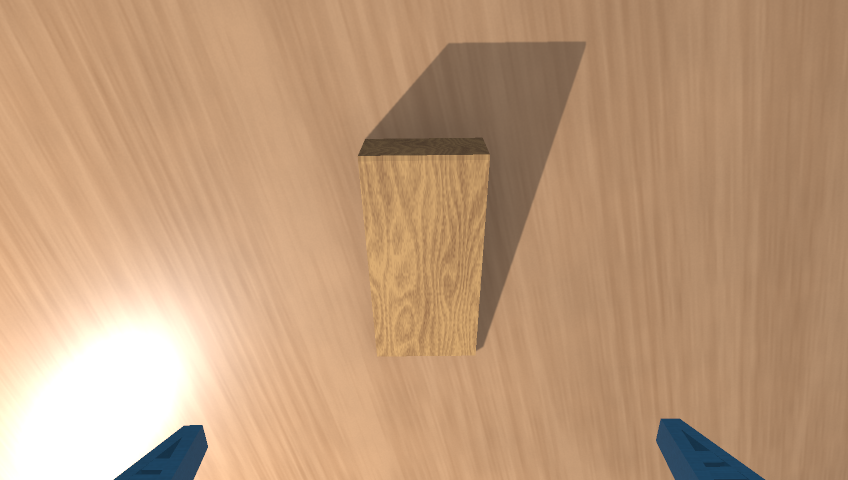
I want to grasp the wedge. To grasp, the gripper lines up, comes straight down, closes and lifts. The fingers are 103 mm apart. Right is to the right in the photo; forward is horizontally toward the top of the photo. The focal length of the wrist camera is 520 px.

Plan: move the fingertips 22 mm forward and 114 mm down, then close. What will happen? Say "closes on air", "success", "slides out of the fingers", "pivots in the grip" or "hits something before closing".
success
